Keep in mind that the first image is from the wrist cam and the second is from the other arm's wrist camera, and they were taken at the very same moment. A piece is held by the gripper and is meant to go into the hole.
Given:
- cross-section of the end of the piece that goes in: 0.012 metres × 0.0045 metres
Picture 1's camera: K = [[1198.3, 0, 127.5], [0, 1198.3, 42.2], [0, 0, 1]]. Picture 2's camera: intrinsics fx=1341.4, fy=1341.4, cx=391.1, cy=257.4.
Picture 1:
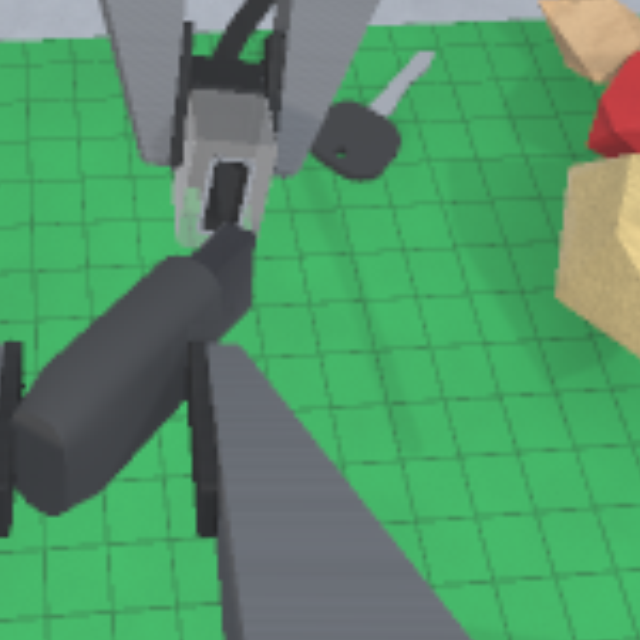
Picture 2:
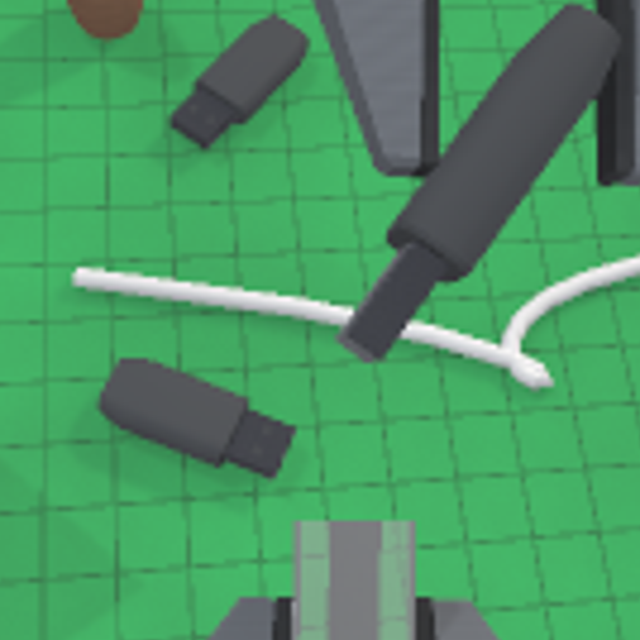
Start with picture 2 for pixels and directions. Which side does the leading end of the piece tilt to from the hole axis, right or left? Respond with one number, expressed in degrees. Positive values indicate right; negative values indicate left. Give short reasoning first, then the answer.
Leading end at [356, 350]
30 mm back along its center line: [520, 121]
If it were straight, that would be at [359, 71]
The difference has a component of 160.4 px right
At about 9.34 px/mm, that's 160.4 / 9.34 = 17.2 mm
Its tail end leans asin(17.2 / 30) = 35° that way, so its leading end points left
=> -35
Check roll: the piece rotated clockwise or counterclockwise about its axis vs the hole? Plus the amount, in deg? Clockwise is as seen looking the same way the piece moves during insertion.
Counterclockwise, 8°
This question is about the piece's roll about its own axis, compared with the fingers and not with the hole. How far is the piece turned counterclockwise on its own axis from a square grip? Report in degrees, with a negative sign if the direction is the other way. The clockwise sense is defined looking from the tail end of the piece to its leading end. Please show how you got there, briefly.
Across its leading end, its midline runs from [339, 337] to [374, 363]
Square in the fingers, that would run from [339, 337] to [374, 363]
So it's rolled about 0°
=> 0
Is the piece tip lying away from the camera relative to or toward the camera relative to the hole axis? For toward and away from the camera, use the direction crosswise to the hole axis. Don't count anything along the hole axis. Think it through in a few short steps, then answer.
Picture 2: leading end at [356, 350], hole at [355, 520]
Picture 1: leading end at [238, 265], hole at [225, 197]
Let g be the gap along the axis, d the offset away from picture 2's camera, and s the offset to the right in picture 2
s ≈ 0.0 mm
In picture 2 it looks 17.2 mm out along the axis: 1.0 g = 17.2
In picture 1 it looks 8.8 mm out along the axis: 0.62 g + 0.76 d - 0.21 s = 8.8
Solving: g = 17.2 mm, d = -2.5 mm
=> Toward
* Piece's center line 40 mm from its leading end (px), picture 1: [50, 451]
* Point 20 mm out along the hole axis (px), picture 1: [237, 293]
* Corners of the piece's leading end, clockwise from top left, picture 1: [226, 220], [257, 232], [251, 308], [221, 296]
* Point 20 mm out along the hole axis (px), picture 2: [357, 326]
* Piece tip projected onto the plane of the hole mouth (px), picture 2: [355, 520]
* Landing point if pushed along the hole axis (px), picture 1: [228, 184]
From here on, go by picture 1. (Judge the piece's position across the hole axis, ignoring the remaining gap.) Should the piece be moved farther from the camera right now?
Yes
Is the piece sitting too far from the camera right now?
No
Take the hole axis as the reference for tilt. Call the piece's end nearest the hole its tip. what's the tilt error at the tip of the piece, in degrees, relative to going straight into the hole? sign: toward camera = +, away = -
-11°
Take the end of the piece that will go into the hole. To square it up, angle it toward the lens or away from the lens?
Toward the lens
